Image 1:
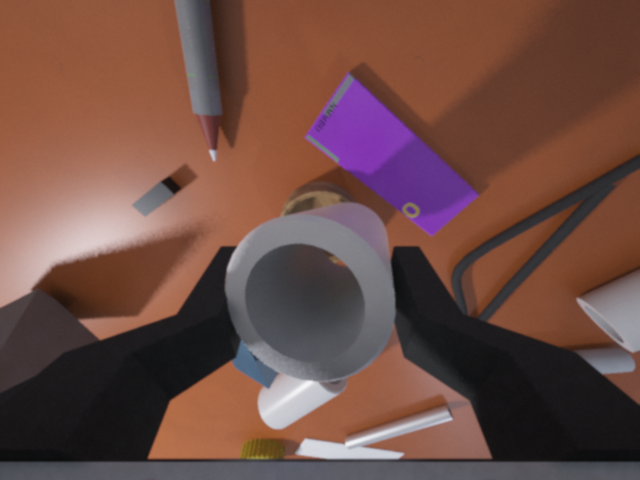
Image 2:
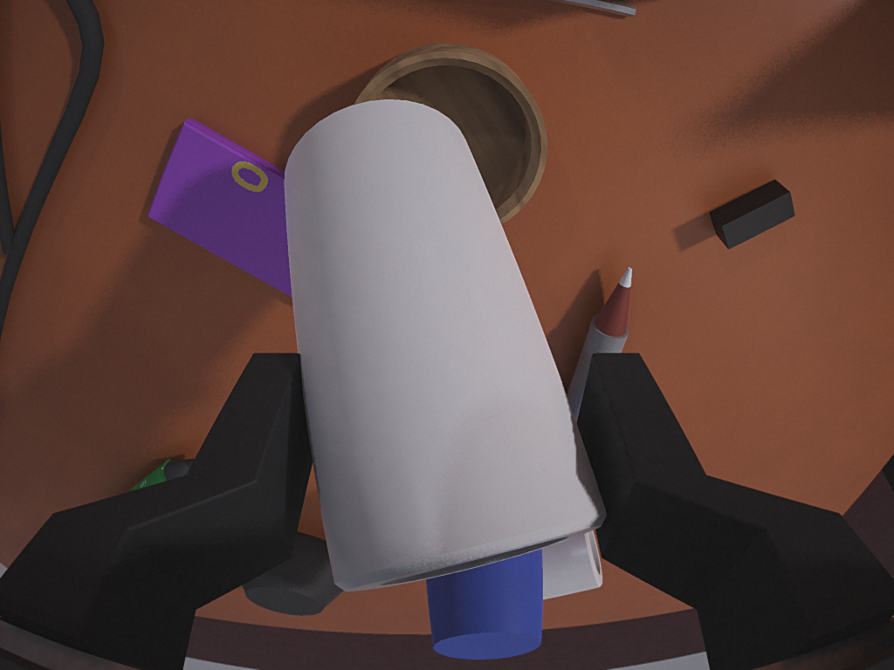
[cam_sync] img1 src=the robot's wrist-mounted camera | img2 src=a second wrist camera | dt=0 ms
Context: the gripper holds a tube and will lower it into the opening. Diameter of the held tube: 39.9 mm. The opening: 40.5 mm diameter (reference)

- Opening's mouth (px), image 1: (320, 231)
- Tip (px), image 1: (347, 241)
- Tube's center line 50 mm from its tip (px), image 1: (327, 269)
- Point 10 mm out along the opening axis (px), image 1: (320, 240)
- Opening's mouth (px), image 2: (445, 151)
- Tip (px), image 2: (378, 177)
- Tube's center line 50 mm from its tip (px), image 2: (430, 392)
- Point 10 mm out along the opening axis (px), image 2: (445, 166)
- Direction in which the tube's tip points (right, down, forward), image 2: [-0.24, -0.86, 0.46]
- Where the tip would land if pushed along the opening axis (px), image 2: (384, 157)
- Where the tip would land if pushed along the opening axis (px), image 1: (345, 229)
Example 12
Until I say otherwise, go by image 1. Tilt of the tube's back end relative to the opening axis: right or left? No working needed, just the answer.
Left
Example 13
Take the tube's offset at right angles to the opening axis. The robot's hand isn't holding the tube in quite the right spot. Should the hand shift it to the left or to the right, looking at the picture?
It should shift it to the left.
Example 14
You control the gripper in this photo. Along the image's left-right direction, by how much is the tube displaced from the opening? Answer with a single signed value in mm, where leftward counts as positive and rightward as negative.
-14.2 mm
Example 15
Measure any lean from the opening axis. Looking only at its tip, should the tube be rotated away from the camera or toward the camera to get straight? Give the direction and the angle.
Toward the camera, 22.8°
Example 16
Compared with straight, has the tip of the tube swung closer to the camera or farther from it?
farther
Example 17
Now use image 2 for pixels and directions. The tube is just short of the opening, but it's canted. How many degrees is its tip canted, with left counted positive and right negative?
+17.3°
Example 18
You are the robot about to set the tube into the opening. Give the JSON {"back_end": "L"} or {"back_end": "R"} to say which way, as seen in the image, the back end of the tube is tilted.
{"back_end": "R"}
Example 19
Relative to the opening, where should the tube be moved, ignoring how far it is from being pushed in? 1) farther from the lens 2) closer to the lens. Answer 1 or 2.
2
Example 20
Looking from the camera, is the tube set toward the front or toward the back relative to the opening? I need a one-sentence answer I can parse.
It is set toward the back.
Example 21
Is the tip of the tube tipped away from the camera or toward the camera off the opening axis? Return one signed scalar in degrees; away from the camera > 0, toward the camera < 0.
-18.9
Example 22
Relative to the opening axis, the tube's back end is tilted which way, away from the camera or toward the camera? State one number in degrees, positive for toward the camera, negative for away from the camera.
-18.9
